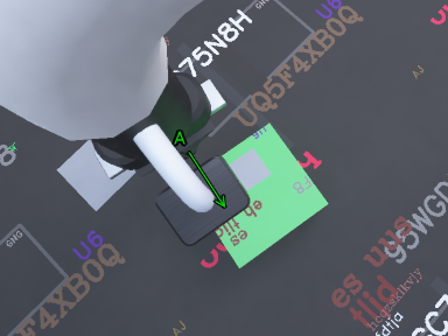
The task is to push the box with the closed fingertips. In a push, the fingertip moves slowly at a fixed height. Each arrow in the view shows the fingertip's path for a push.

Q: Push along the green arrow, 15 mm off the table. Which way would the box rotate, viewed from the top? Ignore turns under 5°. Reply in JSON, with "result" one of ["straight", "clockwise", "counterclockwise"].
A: {"result": "counterclockwise"}

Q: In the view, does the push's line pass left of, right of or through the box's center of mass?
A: Left of it

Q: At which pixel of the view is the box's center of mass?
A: (256, 195)

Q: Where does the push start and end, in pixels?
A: From (189, 152) to (224, 206)
